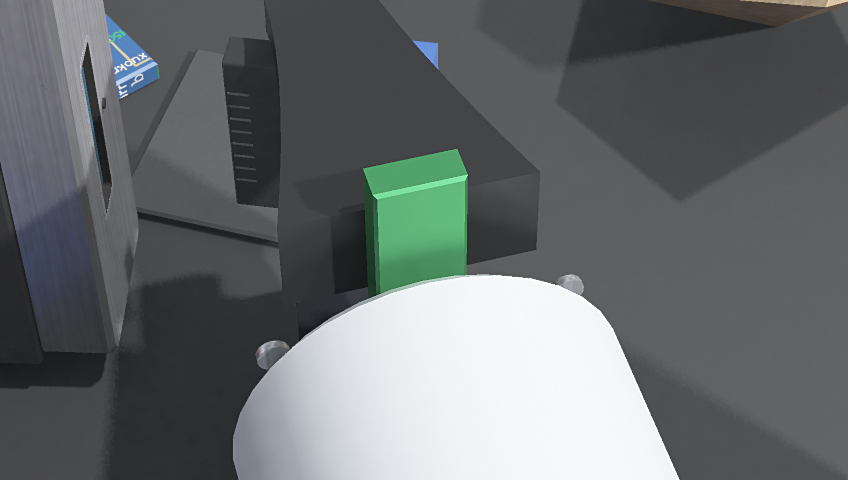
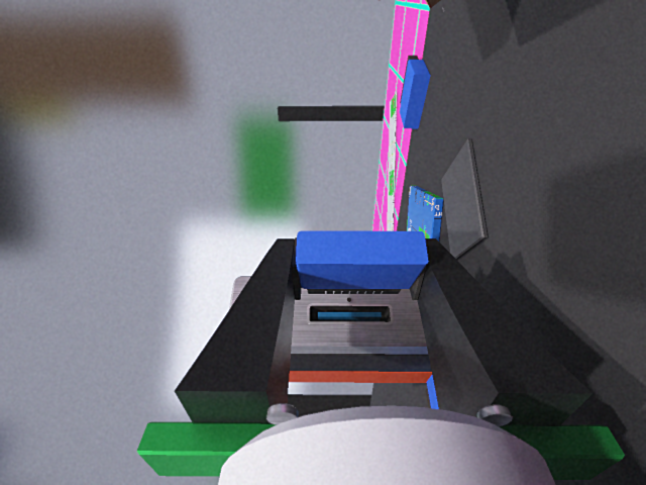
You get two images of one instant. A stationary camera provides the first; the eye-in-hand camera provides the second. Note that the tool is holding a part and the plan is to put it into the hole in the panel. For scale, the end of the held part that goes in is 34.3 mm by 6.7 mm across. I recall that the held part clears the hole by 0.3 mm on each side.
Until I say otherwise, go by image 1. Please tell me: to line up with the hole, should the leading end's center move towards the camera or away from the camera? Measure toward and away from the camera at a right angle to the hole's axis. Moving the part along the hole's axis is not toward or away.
Towards
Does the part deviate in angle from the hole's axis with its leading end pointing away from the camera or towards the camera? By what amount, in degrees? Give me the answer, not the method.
Away, 4°
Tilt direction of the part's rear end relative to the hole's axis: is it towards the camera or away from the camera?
Towards
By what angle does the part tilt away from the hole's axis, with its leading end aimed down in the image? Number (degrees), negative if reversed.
-4
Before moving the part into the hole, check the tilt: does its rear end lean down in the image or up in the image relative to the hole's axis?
Down
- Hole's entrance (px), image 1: [97, 130]
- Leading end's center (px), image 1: [233, 122]
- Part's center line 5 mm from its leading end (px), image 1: [262, 125]
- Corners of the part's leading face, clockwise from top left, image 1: [229, 34], [244, 177], [236, 205], [221, 62]
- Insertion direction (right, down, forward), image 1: [-1.00, -0.03, 0.03]
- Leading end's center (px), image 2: [352, 285]
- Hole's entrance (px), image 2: [349, 313]
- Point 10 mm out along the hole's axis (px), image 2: [351, 305]
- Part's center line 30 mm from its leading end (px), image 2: [359, 253]
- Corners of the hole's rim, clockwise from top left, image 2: [309, 305], [389, 306], [390, 322], [309, 321]
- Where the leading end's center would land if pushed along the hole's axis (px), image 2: [349, 307]
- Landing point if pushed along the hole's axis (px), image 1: [99, 118]
